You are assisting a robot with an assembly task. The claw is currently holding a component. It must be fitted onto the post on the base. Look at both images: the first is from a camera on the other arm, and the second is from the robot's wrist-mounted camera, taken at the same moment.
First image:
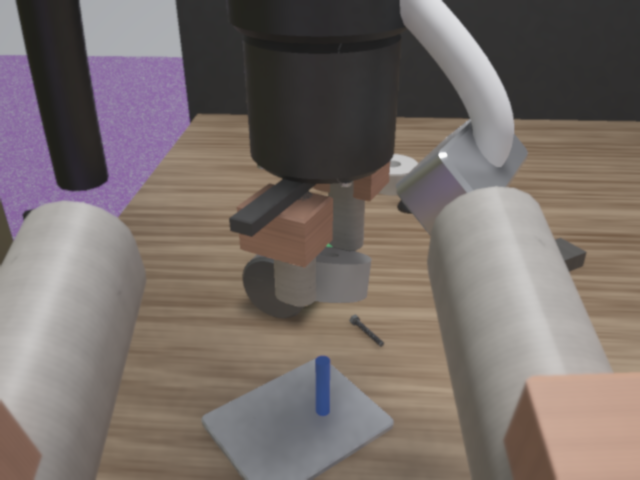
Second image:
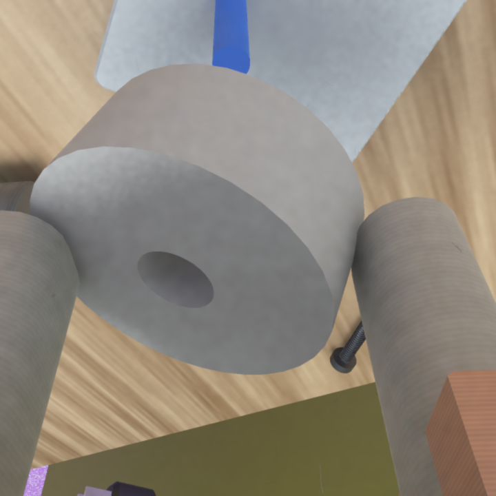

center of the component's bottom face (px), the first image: (323, 290)
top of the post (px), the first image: (322, 360)
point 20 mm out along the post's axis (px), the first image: (322, 329)
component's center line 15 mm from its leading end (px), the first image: (327, 260)
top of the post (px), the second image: (231, 63)
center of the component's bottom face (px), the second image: (225, 192)
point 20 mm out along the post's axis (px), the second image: (231, 113)
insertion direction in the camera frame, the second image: [-0.02, -0.69, 0.72]
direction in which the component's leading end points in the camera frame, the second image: [0.34, -0.70, 0.63]
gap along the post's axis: 4.3 cm
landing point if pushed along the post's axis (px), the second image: (226, 63)
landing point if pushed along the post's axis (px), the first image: (323, 359)
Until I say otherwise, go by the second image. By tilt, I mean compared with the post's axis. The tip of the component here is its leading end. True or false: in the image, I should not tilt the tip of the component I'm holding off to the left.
False
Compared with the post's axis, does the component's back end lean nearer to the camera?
no
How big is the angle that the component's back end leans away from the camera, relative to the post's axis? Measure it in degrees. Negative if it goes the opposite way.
5
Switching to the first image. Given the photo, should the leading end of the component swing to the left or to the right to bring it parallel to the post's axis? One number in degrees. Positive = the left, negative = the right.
-6
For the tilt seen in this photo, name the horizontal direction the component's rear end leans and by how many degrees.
Right, 6°
